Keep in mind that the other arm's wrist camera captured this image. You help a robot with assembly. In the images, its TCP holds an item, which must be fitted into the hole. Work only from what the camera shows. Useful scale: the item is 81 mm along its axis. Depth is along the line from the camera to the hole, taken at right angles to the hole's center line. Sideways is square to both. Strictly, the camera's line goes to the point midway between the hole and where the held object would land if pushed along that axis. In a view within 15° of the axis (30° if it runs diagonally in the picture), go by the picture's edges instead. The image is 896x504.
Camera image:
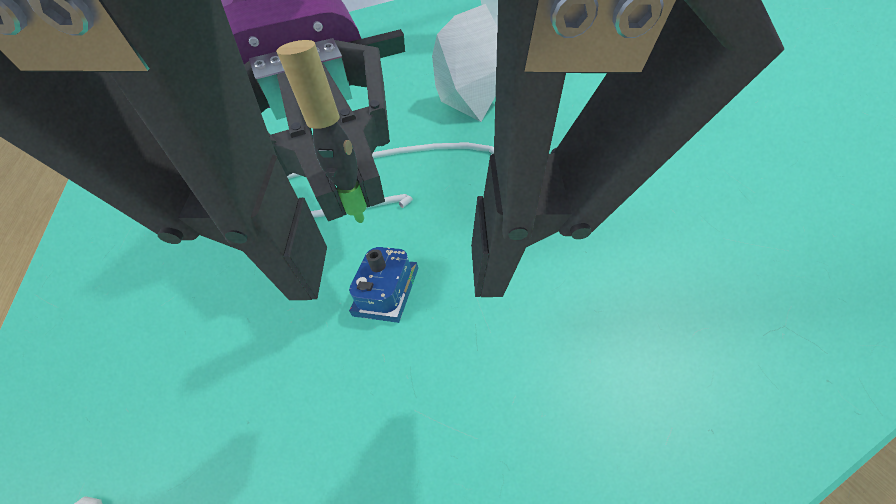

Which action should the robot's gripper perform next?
It's lined up and straight, so slide it straight in.
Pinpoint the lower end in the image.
(360,221)
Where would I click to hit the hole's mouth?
(373,255)
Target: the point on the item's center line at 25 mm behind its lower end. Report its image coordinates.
(345,181)
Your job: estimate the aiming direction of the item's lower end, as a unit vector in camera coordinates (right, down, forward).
[0.09, 0.67, 0.74]
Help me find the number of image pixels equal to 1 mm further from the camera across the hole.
1.3
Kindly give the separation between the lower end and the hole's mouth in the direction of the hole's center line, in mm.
25.4
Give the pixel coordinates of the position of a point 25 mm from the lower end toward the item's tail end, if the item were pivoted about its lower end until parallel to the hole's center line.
(345,180)
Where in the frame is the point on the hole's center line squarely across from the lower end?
(360,221)
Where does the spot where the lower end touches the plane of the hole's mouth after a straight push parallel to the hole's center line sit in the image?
(374,254)
